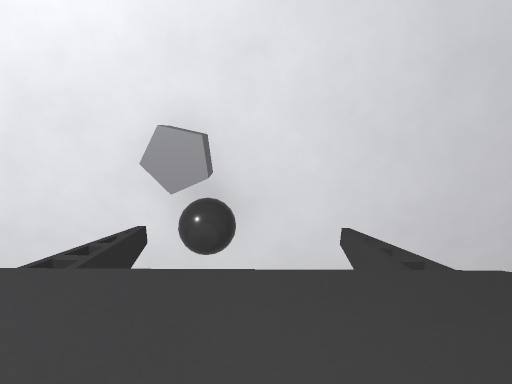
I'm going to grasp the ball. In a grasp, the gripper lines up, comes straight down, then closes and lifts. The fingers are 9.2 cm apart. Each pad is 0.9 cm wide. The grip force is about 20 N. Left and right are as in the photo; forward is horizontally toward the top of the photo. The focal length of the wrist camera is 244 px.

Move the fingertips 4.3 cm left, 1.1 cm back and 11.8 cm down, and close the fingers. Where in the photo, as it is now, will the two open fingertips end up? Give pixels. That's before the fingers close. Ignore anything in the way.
(153, 191) and (250, 193)

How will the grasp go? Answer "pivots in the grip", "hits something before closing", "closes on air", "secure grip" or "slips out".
closes on air

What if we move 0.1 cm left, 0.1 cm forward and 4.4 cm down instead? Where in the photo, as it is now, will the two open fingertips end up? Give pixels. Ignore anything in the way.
(172, 203) and (314, 205)

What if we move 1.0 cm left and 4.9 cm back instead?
(137, 321) and (313, 321)
